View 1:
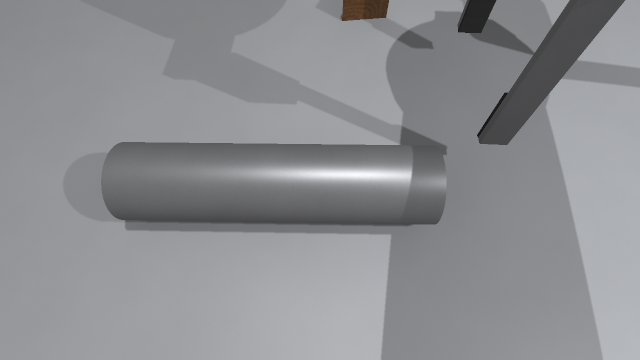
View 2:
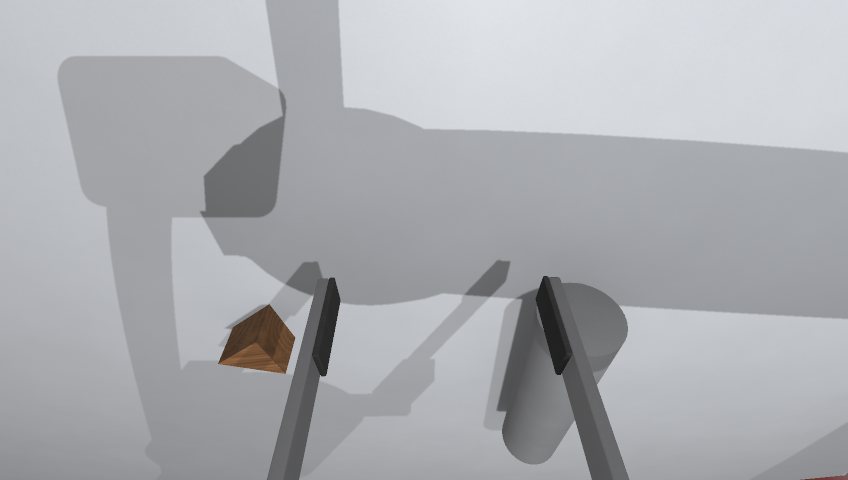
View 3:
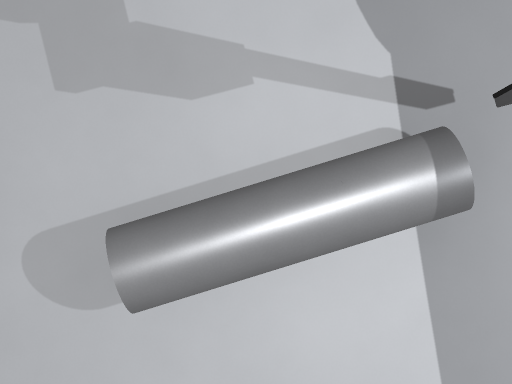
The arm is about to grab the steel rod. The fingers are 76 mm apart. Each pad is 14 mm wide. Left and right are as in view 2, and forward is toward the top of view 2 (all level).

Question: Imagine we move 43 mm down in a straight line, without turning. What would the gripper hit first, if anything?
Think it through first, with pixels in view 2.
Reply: Path of the gripper's tip: (438, 287) to (435, 213)
Height above the table: 26 mm to -18 mm
After 27 mm, a finger hits the table at (526, 249).
Answer: The table
